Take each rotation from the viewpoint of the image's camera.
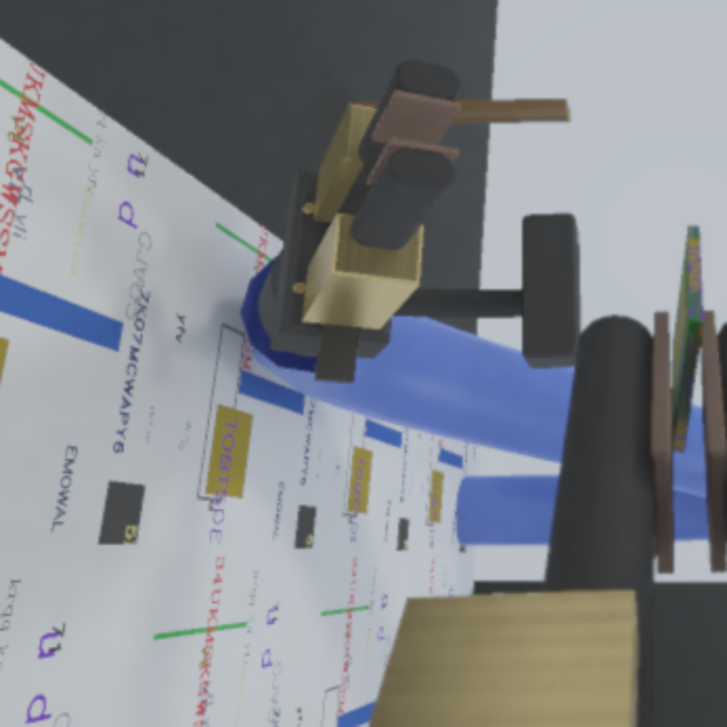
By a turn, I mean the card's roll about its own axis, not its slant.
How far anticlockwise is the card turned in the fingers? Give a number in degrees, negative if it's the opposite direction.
-8
